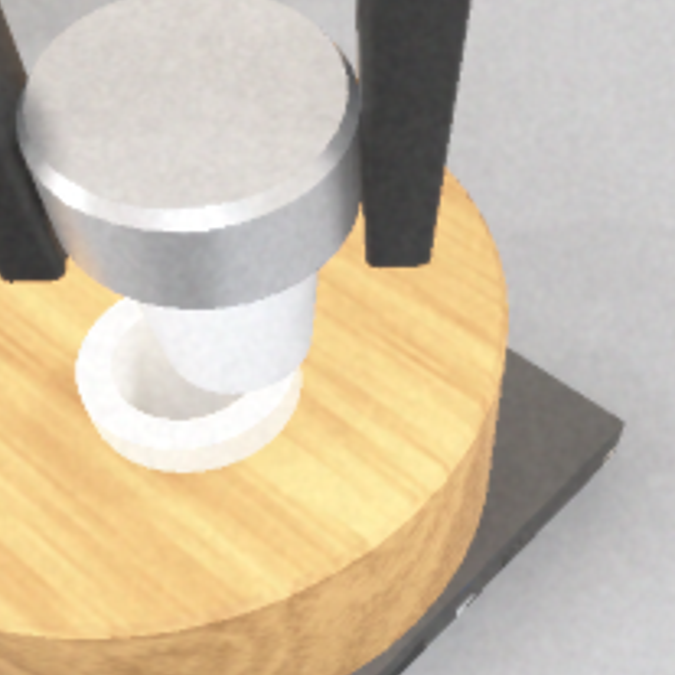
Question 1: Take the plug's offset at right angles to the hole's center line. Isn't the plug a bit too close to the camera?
Yes

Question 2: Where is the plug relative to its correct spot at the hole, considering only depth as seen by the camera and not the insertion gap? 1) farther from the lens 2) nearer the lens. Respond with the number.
2

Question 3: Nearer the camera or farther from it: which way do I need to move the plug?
Farther from it.

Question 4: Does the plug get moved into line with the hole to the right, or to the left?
left
